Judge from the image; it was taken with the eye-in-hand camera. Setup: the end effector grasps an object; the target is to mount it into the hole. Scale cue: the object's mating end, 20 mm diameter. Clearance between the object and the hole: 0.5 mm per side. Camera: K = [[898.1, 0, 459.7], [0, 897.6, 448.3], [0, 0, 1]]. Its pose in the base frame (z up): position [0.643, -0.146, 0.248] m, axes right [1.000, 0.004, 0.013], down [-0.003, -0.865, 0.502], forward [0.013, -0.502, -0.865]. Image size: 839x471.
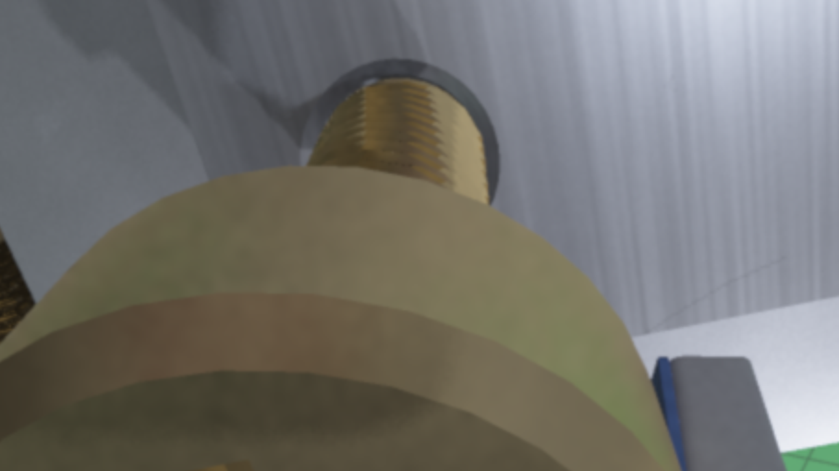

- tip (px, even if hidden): x=403, y=162
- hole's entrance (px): x=400, y=166
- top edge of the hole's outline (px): x=397, y=76
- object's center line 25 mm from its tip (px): x=388, y=241
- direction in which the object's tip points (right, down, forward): [0.00, -0.57, 0.82]
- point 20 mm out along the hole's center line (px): x=392, y=209
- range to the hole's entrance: 11.9 cm
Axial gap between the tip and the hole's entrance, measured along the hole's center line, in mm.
Can't tell exactly when looking along the axis: about 0 to 8 mm. A side view would settle it.
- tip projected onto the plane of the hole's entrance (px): x=405, y=151
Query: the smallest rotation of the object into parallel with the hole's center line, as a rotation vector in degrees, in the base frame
[-4, 1, 0]
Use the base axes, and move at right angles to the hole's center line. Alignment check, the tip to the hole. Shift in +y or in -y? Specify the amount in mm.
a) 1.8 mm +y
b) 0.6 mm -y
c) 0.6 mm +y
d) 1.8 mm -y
d
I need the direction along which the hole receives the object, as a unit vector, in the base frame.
[0.00, 0.00, -1.00]
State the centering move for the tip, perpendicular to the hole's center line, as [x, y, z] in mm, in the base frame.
[-0.6, -1.8, 0.0]
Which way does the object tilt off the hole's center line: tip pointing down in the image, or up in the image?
up
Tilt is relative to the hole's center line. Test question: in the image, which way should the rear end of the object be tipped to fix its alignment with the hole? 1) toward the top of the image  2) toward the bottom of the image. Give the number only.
1
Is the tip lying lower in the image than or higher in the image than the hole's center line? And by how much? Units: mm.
1.8 mm higher
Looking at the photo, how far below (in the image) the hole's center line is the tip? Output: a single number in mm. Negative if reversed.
-1.8
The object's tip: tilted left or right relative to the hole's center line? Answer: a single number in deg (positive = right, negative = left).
1
